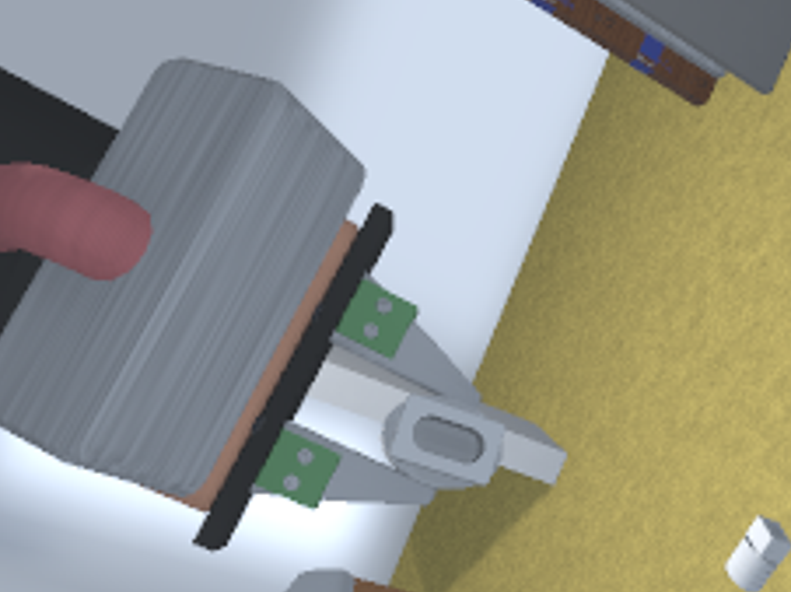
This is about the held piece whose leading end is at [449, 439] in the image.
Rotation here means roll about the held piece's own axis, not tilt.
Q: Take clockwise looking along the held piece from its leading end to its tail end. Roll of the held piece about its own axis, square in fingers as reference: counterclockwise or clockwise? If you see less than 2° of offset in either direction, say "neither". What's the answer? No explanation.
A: counterclockwise
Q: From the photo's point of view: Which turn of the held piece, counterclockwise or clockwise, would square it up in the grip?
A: clockwise
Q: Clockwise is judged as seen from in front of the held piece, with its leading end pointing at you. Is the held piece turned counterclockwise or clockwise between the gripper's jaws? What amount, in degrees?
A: counterclockwise, 8°
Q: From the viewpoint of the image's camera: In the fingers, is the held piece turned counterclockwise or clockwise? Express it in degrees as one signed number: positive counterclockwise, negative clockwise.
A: 8
